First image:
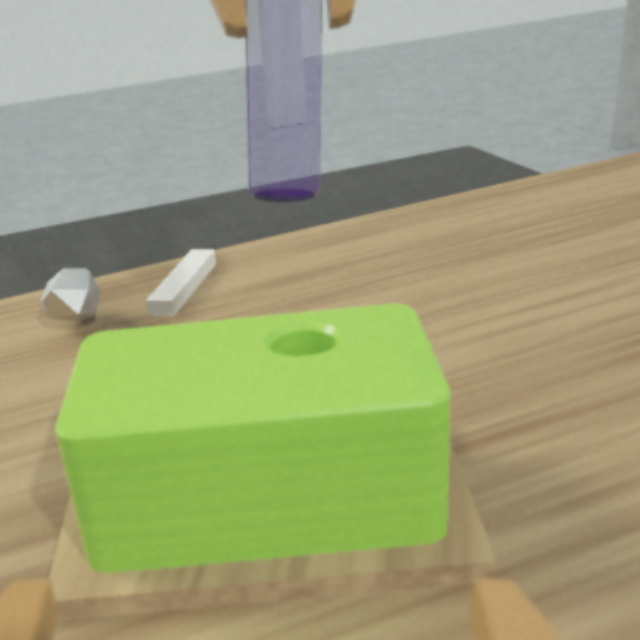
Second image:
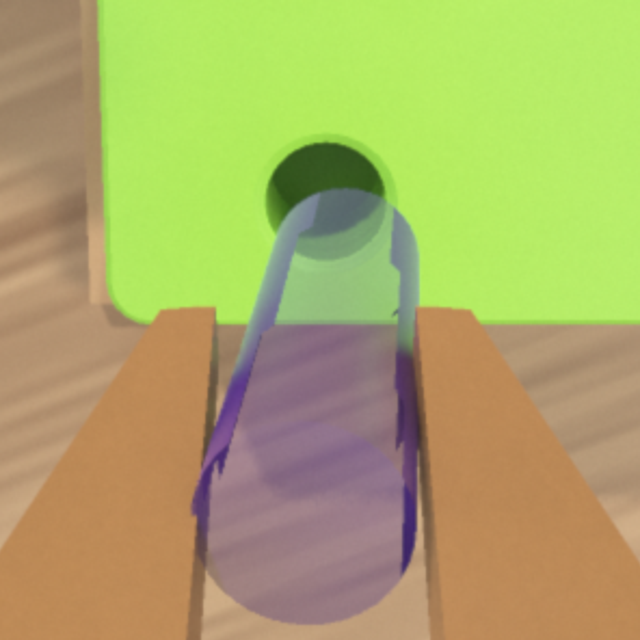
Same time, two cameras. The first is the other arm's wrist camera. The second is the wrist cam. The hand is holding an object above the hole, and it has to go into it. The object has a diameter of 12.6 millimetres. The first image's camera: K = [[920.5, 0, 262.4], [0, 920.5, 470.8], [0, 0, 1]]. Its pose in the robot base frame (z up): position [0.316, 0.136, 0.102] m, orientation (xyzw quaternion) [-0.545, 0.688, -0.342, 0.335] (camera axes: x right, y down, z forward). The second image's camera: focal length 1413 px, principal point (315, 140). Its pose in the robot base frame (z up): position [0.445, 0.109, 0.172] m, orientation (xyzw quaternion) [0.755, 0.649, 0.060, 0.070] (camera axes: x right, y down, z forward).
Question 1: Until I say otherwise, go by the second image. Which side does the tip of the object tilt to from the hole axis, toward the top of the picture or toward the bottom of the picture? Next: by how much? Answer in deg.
Up, 4°
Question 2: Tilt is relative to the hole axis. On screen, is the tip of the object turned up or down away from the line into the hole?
up
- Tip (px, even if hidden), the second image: (346, 255)
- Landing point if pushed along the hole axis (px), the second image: (340, 182)
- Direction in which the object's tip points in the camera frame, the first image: [0.02, 0.88, 0.48]
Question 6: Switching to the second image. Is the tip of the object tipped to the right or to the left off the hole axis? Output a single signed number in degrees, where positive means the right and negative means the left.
+4
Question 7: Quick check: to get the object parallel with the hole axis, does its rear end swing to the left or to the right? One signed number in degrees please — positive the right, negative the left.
+4
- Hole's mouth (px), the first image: (302, 338)
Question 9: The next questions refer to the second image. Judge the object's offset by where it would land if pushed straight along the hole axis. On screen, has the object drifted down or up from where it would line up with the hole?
Up
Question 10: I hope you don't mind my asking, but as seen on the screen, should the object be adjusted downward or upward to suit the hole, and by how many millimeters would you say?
Downward, 2.3 mm
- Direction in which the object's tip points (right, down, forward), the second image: [0.07, -0.25, 0.96]
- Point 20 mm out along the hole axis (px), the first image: (295, 239)
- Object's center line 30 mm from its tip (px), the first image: (283, 5)
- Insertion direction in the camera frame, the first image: [0.09, 0.84, 0.54]
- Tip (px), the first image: (284, 195)
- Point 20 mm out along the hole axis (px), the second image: (327, 253)
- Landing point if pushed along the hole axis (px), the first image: (295, 344)
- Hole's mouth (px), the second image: (325, 204)
